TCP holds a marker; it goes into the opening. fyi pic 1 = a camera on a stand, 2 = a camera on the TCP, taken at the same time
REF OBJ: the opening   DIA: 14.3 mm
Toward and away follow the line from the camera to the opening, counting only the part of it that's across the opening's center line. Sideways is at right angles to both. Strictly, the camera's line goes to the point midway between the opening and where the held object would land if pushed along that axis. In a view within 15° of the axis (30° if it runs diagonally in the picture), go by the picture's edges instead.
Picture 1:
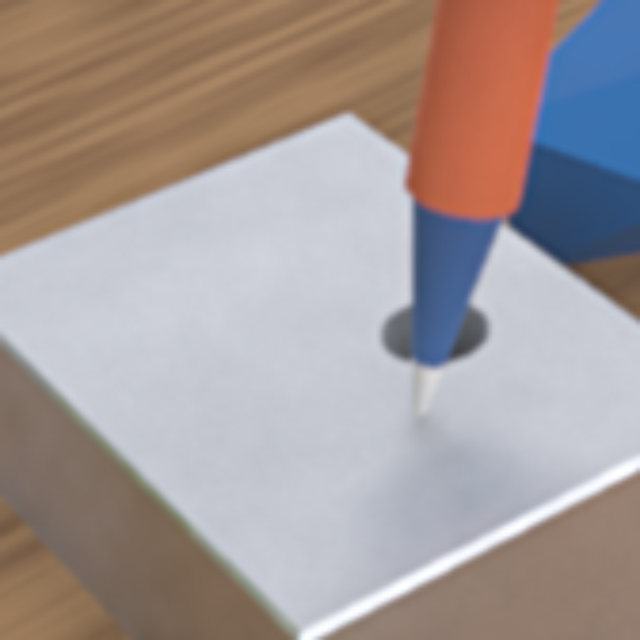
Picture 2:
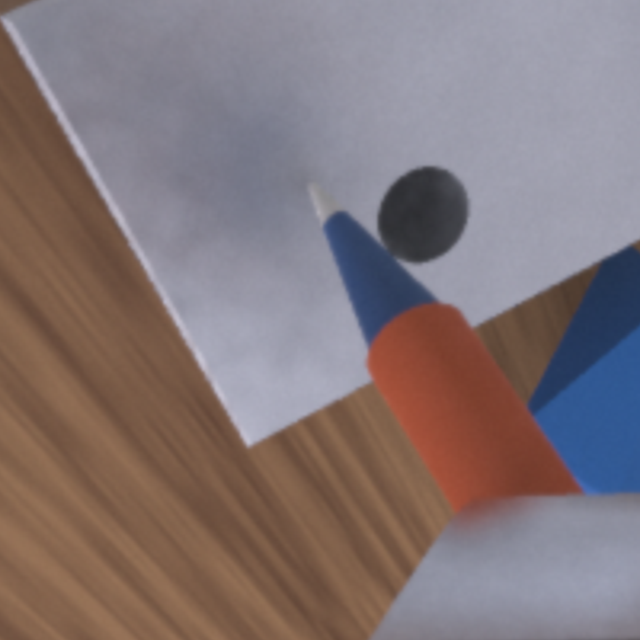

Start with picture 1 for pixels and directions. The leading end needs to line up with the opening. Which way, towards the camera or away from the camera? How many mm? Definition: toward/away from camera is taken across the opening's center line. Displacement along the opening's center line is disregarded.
Away, 17.4 mm

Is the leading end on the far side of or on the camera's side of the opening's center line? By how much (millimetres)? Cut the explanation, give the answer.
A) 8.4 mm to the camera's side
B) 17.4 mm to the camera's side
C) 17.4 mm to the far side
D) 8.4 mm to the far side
B

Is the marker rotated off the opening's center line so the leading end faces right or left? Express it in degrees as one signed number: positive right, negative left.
-15

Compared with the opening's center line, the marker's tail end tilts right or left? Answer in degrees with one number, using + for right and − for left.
+15

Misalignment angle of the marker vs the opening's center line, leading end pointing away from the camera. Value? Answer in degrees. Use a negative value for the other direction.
-8

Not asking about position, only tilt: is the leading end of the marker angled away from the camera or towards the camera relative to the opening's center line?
Towards

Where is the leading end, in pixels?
(418, 414)

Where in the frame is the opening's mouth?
(435, 331)

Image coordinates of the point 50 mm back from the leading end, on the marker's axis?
(490, 42)

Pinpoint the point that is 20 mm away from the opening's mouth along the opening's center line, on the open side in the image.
(422, 202)

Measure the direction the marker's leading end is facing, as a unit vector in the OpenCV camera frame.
[-0.19, 0.89, 0.42]

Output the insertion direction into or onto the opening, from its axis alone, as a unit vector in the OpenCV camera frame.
[0.05, 0.83, 0.56]

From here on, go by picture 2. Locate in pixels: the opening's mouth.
(424, 216)

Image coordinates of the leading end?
(313, 186)

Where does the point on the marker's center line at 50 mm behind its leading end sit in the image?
(491, 460)

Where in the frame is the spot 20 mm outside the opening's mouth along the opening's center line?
(485, 279)

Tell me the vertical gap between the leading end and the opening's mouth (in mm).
0.3 mm

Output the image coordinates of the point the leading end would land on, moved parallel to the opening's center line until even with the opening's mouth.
(312, 185)

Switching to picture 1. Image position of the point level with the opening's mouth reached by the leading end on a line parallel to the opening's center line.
(418, 416)

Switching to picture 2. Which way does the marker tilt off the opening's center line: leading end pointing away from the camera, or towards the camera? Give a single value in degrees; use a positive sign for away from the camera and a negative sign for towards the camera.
-15

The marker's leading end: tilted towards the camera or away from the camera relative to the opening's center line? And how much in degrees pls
Towards, 15°
